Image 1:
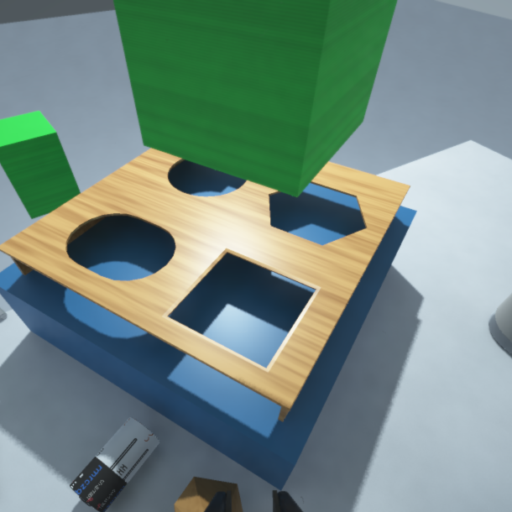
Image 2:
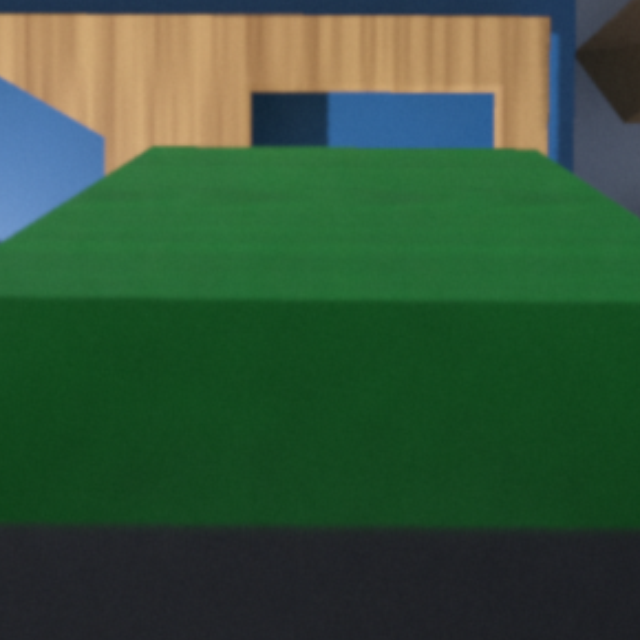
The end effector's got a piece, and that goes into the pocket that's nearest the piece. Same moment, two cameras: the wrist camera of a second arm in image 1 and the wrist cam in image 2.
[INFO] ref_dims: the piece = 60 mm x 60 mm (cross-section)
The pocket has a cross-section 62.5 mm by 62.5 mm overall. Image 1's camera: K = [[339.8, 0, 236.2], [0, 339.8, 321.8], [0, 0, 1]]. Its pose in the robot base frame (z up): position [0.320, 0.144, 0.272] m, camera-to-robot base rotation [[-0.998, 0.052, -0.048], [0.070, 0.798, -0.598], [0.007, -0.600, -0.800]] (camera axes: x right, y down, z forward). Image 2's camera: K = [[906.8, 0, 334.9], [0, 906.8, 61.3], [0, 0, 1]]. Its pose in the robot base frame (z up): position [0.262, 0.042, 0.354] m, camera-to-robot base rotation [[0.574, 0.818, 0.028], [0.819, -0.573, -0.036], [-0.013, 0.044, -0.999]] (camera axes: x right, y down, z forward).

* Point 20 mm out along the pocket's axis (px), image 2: [374, 232]
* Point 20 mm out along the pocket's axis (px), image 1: [245, 276]

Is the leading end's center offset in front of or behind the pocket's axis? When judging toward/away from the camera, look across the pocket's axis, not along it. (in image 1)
Behind

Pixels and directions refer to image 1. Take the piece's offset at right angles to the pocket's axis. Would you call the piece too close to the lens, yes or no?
No

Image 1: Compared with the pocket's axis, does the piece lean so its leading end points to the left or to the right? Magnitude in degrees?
0°

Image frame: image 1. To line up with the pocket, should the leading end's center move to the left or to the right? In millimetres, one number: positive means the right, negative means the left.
-2.9
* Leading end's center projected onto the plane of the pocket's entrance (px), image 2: [344, 215]
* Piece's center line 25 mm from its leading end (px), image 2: [341, 402]
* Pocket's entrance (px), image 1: [244, 301]
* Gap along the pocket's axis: 89.3 mm
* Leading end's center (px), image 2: [342, 335]
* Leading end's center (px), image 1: [258, 133]
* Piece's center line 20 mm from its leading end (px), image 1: [262, 69]
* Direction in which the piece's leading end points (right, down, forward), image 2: [0.01, -0.04, 1.00]
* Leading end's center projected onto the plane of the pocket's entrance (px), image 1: [249, 293]
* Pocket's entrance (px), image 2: [371, 213]

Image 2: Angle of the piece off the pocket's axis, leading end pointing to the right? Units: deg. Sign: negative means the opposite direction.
0
